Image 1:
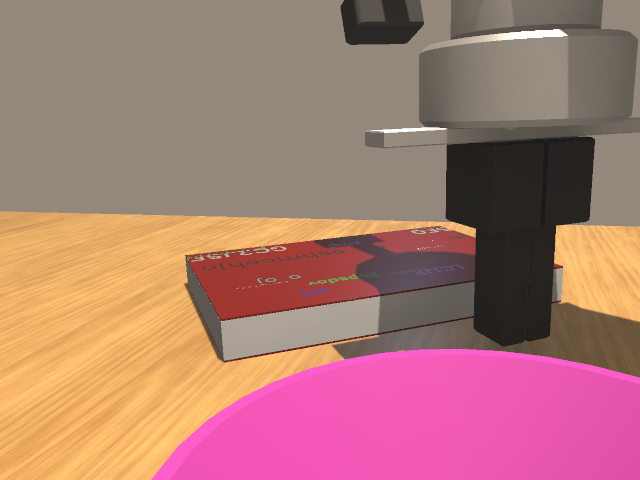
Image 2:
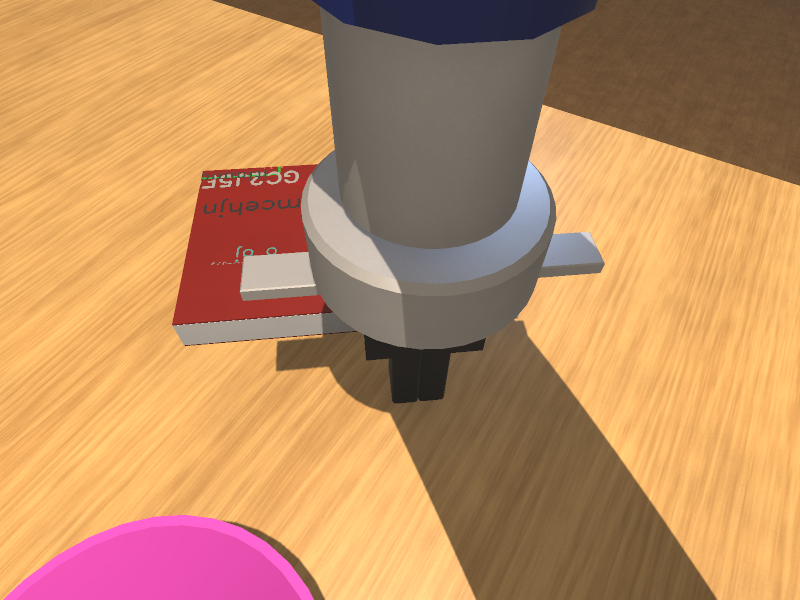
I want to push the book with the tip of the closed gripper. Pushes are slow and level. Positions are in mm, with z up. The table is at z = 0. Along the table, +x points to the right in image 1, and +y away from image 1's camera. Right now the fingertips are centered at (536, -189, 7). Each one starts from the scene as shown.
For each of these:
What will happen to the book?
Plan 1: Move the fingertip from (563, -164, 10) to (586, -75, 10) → It slides, and turns counterclockwise by about 25° (seen from above).
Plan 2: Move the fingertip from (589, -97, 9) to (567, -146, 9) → It slides, and turns clockwise by about 20° (seen from above).
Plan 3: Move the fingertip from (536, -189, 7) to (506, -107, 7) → It slides, and turns counterclockwise by about 15° (seen from above).
